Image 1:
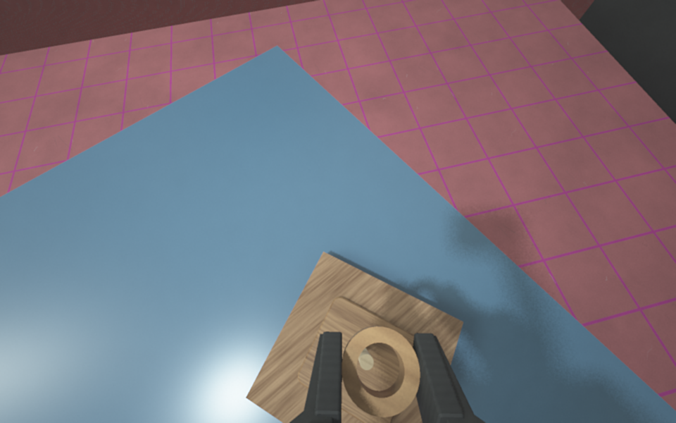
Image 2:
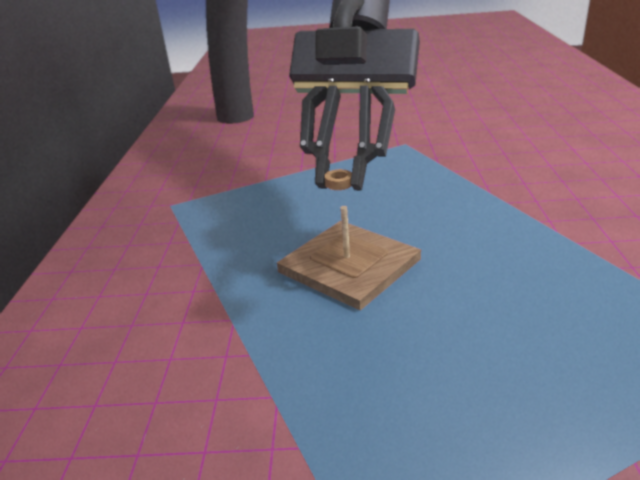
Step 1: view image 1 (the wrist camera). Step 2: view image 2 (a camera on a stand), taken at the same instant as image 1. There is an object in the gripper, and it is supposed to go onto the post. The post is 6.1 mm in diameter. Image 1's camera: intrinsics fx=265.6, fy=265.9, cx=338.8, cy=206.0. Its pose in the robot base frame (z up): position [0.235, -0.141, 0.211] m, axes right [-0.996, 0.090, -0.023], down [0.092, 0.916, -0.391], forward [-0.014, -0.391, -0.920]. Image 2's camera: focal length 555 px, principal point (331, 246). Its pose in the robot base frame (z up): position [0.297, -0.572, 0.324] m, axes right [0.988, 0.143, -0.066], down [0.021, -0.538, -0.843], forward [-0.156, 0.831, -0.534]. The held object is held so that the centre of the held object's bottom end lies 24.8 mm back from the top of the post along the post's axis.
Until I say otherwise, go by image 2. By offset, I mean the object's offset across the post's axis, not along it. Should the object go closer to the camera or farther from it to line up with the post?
Farther

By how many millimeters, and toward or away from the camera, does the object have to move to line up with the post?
1.7 mm away from the camera.

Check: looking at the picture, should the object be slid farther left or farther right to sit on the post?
Farther right
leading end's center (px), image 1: (377, 364)
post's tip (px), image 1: (366, 362)
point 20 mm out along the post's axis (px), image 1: (370, 370)
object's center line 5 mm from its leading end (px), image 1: (379, 367)
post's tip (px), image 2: (343, 207)
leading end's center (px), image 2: (339, 184)
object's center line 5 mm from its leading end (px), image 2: (339, 179)
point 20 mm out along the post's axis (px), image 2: (342, 188)
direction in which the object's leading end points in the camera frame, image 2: [0.06, 0.84, 0.54]
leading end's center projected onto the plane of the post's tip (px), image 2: (340, 208)
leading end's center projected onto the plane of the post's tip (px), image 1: (371, 355)
